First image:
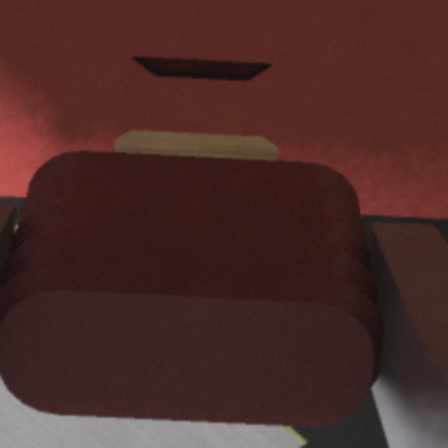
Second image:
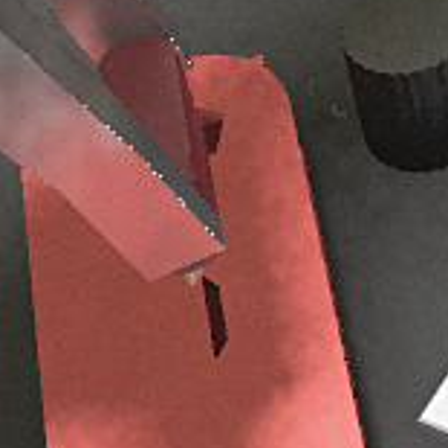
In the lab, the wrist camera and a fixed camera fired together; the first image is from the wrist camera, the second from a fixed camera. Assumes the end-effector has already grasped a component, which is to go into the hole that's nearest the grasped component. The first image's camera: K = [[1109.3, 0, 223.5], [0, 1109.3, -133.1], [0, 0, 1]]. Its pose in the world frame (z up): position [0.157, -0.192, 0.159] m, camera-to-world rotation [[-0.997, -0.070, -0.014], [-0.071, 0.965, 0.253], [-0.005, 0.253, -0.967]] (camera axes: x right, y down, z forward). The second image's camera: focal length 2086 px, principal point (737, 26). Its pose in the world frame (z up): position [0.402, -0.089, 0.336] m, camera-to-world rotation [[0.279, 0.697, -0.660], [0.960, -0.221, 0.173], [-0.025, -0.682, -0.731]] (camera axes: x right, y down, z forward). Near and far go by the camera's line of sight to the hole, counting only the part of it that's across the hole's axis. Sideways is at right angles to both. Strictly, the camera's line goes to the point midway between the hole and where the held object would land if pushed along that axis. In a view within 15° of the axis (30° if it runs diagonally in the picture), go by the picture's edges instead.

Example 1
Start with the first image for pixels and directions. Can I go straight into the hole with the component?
Yes. It's lined up and straight, so push it straight in.
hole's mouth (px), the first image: (201, 69)
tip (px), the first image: (197, 141)
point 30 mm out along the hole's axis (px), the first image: (195, 184)
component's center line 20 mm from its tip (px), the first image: (191, 238)
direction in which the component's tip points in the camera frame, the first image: [0.00, -0.26, 0.97]
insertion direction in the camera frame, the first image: [0.00, -0.25, 0.97]
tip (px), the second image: (192, 249)
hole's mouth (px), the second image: (215, 315)
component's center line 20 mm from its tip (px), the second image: (167, 178)
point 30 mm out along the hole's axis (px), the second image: (180, 215)
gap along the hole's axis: 20 mm
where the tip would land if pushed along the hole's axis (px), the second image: (216, 315)
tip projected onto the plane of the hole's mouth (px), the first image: (201, 69)
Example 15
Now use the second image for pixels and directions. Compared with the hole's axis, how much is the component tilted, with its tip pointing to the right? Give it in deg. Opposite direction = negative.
0
